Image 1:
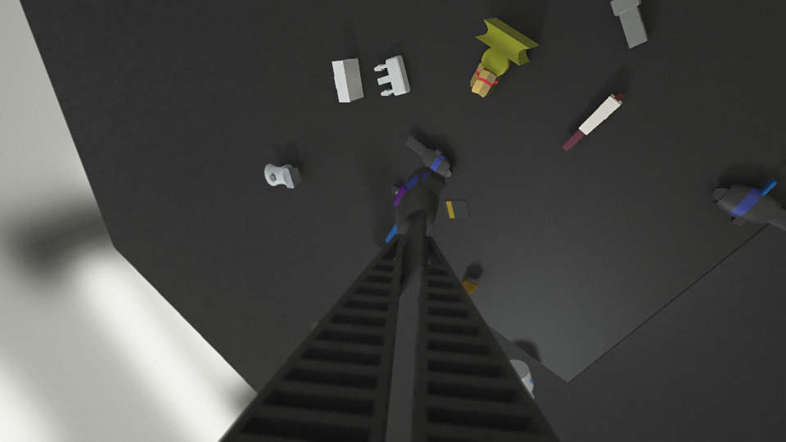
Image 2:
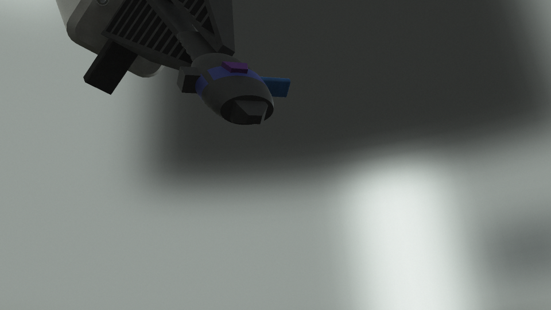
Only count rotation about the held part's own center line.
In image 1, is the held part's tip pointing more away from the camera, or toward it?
away
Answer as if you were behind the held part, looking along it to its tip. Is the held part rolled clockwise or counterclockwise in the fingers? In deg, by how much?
clockwise, 25 deg
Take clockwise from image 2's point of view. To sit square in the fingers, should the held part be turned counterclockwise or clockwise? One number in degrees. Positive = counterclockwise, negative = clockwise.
-25
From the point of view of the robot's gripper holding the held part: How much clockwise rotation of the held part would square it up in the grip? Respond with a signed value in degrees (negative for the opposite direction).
-25
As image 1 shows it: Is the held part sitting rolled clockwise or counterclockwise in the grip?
clockwise
